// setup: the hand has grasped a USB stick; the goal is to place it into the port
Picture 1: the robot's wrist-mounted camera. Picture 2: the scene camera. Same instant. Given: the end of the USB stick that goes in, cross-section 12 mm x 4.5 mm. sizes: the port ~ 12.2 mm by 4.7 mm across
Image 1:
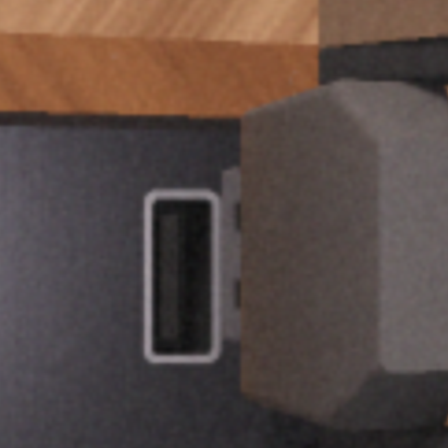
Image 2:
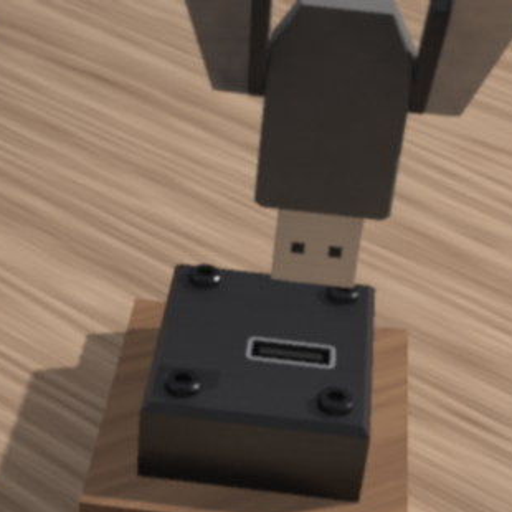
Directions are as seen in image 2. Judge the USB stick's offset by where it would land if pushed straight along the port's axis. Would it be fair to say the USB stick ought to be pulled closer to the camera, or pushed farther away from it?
pushed
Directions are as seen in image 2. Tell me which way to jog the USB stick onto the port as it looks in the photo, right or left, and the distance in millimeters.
Left, 1.7 millimeters
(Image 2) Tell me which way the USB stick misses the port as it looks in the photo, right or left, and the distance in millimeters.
Right, 1.7 millimeters
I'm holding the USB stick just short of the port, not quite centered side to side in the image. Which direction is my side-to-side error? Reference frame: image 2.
Rightward.
